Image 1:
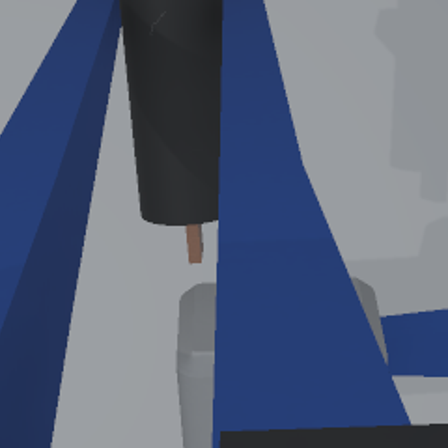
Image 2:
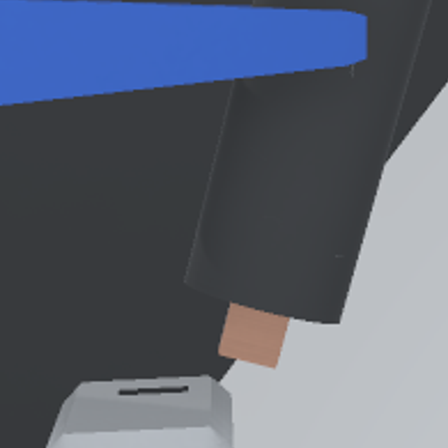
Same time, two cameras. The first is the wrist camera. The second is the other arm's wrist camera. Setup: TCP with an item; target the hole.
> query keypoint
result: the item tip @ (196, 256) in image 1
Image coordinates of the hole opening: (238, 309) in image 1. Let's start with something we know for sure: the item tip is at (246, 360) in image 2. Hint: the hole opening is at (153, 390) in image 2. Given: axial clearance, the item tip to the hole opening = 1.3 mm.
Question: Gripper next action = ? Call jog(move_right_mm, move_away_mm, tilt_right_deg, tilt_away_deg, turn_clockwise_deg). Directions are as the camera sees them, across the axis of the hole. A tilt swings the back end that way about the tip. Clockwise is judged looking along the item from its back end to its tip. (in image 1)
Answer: jog(4.2, -8.9, 1, -17, 0)
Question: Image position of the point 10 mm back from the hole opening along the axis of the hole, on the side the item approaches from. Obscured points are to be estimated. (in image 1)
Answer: (233, 230)
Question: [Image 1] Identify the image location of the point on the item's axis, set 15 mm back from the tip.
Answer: (184, 127)
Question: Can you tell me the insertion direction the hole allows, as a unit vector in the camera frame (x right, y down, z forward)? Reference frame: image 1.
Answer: [0.07, 0.91, 0.41]
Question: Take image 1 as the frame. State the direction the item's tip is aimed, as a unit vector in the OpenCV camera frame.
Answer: [0.09, 0.99, 0.12]
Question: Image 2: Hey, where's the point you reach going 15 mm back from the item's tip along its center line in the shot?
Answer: (289, 200)
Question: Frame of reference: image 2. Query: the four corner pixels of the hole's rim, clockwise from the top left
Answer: (119, 389), (188, 386), (188, 392), (117, 395)
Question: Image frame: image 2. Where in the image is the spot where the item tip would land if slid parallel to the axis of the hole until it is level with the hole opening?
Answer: (247, 374)
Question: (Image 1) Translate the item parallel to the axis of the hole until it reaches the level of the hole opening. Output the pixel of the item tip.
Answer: (197, 266)
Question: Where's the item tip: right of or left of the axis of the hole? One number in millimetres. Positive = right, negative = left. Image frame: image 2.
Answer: 8.8
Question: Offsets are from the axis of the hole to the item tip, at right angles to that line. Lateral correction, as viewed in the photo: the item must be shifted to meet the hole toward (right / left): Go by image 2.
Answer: Left
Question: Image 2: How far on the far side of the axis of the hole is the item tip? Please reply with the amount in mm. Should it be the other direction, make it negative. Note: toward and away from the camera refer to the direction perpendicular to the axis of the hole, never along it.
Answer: 4.4
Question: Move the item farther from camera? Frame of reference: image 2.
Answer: No
